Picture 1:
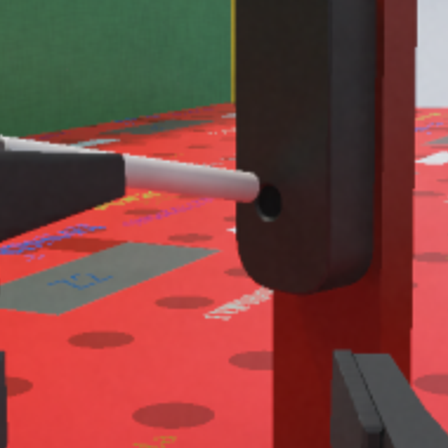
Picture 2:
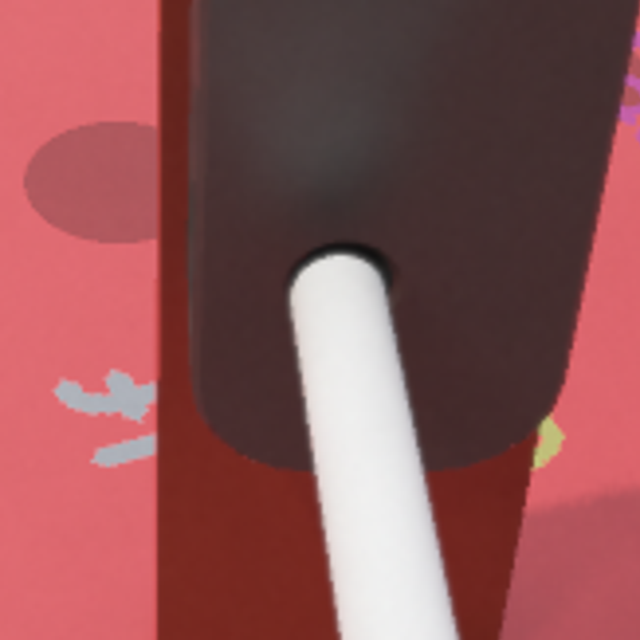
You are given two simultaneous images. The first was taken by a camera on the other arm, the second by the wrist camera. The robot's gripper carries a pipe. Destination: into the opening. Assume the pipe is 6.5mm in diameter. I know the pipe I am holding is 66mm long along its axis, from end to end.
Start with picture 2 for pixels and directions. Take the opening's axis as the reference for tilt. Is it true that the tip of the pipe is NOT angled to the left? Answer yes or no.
no
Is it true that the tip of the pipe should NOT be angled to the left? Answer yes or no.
yes
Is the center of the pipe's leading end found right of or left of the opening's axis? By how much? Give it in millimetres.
0.4 mm left
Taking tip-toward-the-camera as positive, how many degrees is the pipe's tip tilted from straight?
-11 degrees
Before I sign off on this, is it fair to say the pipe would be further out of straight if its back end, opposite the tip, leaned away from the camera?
No
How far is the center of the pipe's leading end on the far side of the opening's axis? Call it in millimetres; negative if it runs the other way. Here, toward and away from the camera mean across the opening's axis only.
-3.8
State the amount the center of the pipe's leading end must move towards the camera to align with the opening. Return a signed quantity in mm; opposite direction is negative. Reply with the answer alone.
-3.8
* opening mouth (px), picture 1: x=268, y=202
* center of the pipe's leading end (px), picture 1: x=248, y=187
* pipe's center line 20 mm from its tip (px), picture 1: x=181, y=178
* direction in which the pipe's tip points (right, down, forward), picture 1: [0.73, 0.07, 0.68]
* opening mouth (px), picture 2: x=342, y=287
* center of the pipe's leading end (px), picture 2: x=337, y=297
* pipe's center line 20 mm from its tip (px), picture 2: x=367, y=461
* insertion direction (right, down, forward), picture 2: [-0.04, -0.81, 0.59]
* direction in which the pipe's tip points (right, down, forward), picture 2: [-0.06, -0.67, 0.74]
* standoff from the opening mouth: 5.1 mm
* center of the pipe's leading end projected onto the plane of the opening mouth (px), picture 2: x=333, y=247
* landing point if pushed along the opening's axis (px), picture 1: x=265, y=185
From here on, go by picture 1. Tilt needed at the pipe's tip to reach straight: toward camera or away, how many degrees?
Toward, 3°
